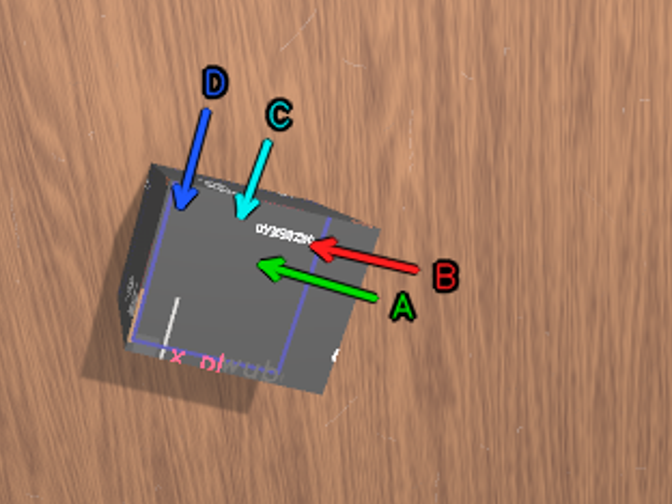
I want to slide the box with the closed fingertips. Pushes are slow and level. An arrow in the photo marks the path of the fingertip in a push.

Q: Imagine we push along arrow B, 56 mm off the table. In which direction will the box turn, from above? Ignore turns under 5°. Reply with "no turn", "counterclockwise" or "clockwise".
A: counterclockwise
